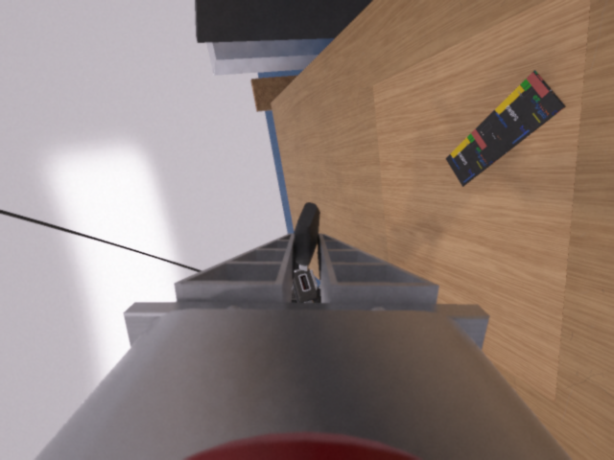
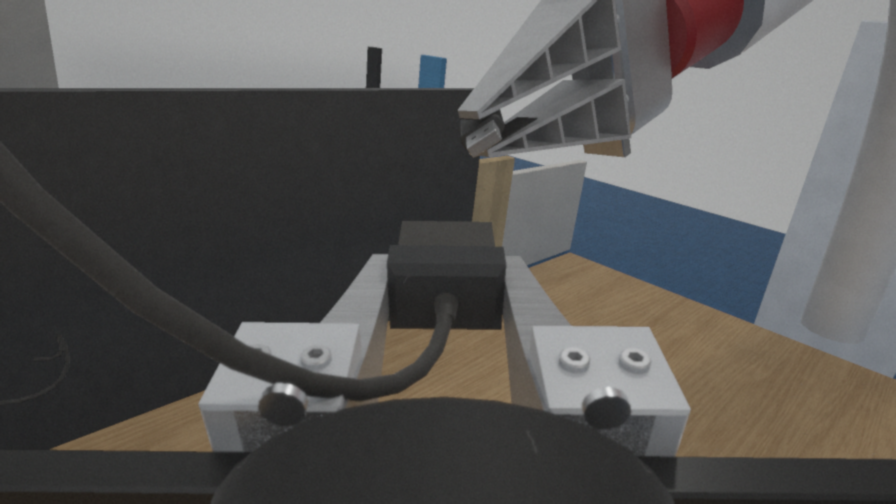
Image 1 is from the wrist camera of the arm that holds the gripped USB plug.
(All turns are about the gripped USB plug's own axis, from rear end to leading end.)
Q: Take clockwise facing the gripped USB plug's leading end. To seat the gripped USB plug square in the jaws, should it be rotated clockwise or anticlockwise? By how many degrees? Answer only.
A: 19° clockwise
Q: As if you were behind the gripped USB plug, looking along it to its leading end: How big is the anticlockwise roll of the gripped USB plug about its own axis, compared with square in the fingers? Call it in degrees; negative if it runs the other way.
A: -19
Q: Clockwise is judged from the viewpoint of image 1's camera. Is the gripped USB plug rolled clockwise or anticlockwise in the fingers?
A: Clockwise
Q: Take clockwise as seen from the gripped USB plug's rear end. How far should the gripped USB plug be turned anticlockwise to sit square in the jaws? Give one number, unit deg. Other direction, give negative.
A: 19
